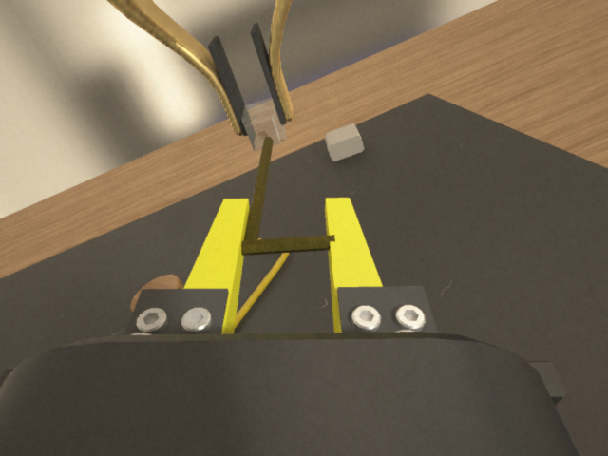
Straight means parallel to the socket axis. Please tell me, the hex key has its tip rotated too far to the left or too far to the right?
Too far to the right.

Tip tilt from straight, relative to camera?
3° toward the camera.

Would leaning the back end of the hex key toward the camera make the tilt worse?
No

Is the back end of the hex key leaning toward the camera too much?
No

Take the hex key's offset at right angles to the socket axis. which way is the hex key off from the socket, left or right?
right

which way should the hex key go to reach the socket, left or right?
left

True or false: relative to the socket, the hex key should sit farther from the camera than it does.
True

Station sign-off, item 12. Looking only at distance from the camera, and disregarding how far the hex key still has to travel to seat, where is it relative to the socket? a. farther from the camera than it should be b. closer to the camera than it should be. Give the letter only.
b

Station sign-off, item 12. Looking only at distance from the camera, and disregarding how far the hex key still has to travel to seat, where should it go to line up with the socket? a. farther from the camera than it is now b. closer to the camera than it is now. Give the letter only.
a

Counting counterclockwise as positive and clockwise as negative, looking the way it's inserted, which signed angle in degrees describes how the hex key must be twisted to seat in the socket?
11°

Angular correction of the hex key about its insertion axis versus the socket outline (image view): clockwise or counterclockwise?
counterclockwise
